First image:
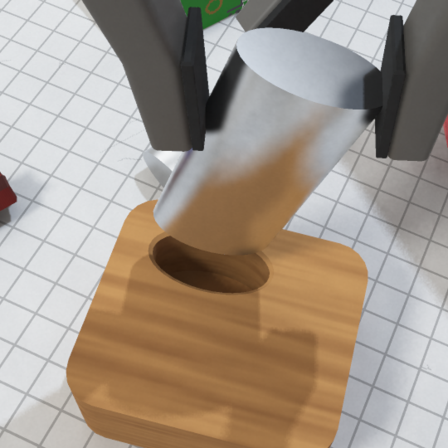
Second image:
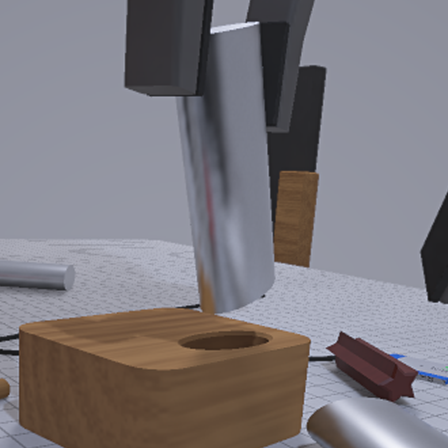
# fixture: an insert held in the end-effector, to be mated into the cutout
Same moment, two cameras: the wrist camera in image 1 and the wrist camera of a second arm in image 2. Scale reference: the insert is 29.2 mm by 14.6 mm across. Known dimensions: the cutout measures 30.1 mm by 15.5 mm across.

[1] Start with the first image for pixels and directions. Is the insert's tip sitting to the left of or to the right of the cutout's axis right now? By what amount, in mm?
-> right, 1 mm
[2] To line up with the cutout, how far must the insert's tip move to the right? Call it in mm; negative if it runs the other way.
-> -1
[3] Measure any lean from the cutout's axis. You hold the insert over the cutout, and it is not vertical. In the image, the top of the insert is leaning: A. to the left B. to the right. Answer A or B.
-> B
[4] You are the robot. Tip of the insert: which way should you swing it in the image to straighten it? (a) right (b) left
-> a
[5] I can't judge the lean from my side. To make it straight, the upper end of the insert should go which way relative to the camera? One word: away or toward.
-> away
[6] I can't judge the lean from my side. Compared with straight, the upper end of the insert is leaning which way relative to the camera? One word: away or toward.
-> toward
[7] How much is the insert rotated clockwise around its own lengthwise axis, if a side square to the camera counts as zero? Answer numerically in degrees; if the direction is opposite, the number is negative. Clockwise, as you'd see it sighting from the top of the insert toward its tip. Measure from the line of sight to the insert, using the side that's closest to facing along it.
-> -24
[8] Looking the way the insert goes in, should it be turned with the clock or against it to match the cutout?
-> With it
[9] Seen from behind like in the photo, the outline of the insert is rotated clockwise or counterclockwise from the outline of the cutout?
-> counterclockwise
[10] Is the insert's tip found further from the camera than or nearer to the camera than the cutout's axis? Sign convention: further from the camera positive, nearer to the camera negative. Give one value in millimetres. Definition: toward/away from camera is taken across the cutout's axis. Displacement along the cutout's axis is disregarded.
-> 2
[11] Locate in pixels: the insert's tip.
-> [213, 224]
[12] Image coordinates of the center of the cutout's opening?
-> [211, 260]
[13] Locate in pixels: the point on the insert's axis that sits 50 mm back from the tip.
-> [295, 101]
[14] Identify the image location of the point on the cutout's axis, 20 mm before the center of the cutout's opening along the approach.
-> [211, 218]
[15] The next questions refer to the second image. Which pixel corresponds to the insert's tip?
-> [238, 290]
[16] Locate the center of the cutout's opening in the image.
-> [226, 339]
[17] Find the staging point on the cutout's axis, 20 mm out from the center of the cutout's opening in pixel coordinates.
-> [232, 262]
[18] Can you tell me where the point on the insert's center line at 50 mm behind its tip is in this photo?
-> [220, 78]
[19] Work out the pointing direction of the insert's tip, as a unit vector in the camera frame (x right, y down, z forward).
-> [0.12, 0.87, 0.48]
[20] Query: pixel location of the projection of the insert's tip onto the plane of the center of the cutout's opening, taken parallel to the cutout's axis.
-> [234, 341]
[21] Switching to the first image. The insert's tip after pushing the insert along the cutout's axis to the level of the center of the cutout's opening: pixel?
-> [213, 251]
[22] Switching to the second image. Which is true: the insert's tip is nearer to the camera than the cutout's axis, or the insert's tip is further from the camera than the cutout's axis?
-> nearer
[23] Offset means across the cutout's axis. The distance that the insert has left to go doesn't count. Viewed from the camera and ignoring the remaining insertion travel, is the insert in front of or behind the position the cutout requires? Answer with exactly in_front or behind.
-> in_front
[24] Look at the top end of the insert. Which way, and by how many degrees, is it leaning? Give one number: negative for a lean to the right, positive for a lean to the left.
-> +9°
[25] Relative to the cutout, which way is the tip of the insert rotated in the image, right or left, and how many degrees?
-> Right, 9 degrees
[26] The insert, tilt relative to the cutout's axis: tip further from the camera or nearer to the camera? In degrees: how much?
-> further, 14 degrees
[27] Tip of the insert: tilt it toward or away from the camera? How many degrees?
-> Toward, 14°
